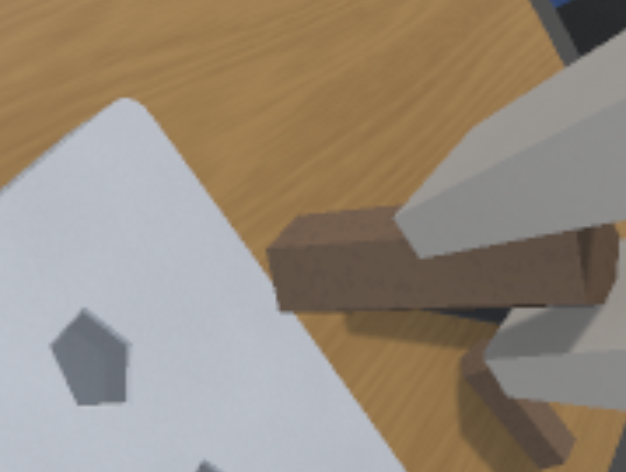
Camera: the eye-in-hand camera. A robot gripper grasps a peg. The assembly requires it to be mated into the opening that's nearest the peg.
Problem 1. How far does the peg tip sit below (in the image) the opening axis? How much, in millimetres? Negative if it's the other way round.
-0.2
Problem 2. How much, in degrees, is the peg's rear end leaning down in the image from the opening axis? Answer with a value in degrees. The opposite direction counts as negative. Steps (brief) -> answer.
Tip at (298, 268)
30 mm back along its center line: (557, 254)
If it were straight, that would be at (542, 164)
The difference has a component of 88.5 px down in the image
At about 10.9 px/mm, that's 88.5 / 10.9 = 8.1 mm
Its rear end leans asin(8.1 / 30) = 16° that way, so its tip points up in the image
So: 16
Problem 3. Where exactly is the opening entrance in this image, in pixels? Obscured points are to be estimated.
(95, 361)
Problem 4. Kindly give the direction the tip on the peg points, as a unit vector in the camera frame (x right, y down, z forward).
[-0.78, -0.02, 0.63]
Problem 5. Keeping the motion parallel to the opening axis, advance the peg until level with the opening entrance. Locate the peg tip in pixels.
(101, 357)
